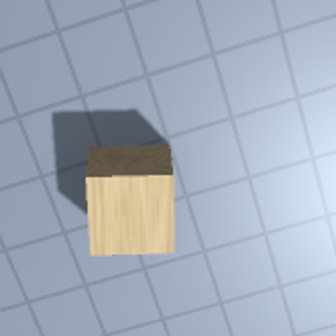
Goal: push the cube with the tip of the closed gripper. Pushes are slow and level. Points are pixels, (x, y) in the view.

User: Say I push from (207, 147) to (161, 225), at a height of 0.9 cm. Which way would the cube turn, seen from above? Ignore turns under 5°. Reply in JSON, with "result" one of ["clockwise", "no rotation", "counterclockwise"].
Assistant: {"result": "clockwise"}
